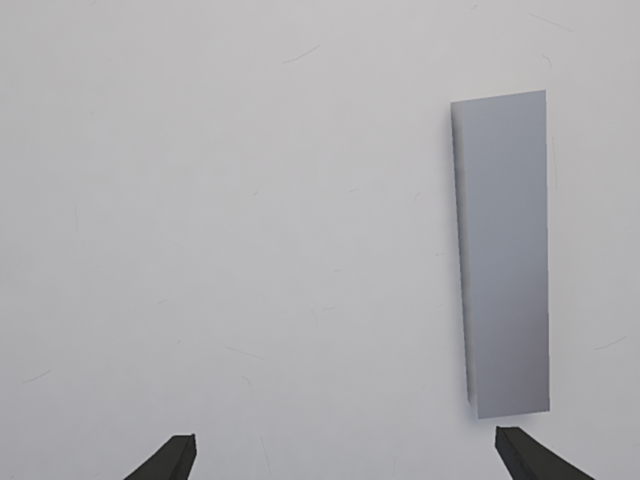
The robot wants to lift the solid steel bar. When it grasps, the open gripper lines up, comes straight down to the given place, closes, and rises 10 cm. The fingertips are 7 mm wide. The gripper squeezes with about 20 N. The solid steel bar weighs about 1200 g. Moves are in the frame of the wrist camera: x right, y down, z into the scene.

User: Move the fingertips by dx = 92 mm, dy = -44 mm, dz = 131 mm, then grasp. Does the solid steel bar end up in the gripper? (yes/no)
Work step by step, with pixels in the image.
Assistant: Open fingertips: [424, 263] and [573, 259]
Their height above the table: 11 mm
Way in: clear.
The fingers overlap it by 9 mm from their tips.
Width at the pads: 42 mm
Once gripped, the pads press on it about 5° from head-on.
Weight: about 1200 g
Center of mass: [502, 263], 2 mm horizontally from the middle of where it's gripped
The pads can hold that.
Answer: yes

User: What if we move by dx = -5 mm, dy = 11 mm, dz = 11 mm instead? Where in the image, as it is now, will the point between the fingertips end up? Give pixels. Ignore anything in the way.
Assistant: [328, 462]

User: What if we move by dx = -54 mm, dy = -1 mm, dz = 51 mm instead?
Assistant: [198, 380]
